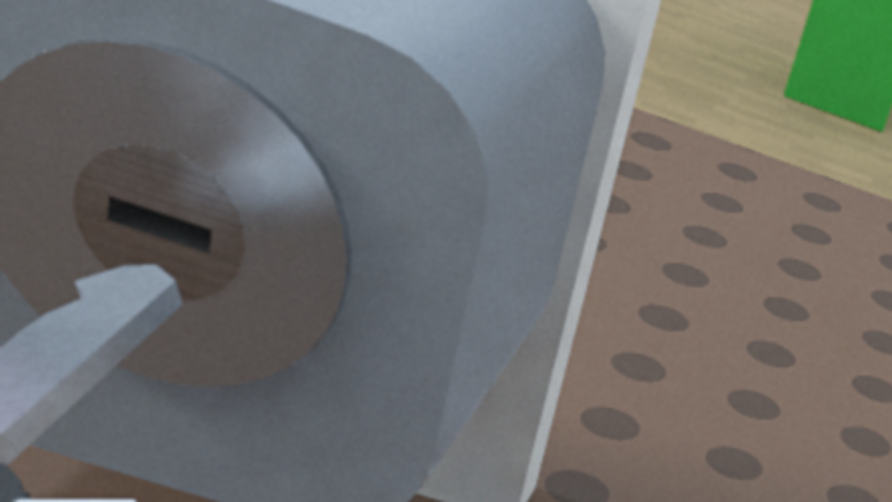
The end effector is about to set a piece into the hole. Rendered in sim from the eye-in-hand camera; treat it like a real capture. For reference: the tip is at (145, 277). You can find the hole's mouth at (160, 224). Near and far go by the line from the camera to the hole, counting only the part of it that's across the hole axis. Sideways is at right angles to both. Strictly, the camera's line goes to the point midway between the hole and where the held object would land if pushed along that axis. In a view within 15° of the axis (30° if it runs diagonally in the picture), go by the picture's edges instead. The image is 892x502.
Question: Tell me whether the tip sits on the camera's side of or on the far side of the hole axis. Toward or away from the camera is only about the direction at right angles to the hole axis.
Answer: camera's side
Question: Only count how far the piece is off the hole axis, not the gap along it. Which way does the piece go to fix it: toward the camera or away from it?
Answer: Away from the camera, 2 mm.
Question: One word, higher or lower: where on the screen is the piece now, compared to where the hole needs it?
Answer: lower
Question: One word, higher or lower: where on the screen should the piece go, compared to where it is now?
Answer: higher
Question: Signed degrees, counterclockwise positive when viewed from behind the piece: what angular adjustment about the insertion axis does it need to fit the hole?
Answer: -21
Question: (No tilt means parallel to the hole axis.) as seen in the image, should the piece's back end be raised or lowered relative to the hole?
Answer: it should be raised.
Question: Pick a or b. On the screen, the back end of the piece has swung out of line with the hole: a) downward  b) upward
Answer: a
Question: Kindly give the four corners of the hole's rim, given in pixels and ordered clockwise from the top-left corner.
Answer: (109, 195), (212, 229), (209, 253), (107, 220)
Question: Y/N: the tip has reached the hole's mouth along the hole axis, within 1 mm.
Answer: no
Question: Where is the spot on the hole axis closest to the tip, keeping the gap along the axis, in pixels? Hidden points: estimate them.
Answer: (103, 264)
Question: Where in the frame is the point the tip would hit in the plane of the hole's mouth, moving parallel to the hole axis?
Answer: (198, 237)
